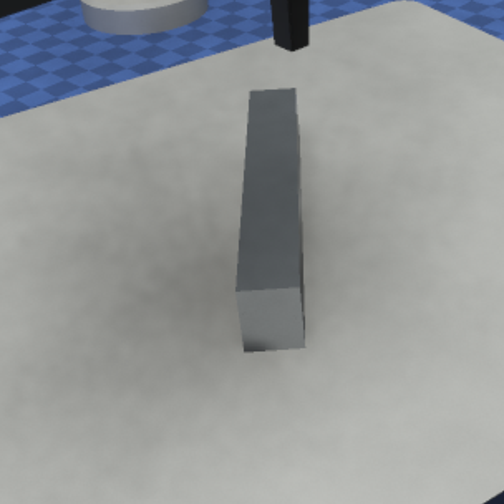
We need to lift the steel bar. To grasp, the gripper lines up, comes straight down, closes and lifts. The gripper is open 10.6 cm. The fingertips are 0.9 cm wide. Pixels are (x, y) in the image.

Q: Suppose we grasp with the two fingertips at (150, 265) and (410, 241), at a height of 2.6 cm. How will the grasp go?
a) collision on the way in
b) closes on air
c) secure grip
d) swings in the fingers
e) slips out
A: d
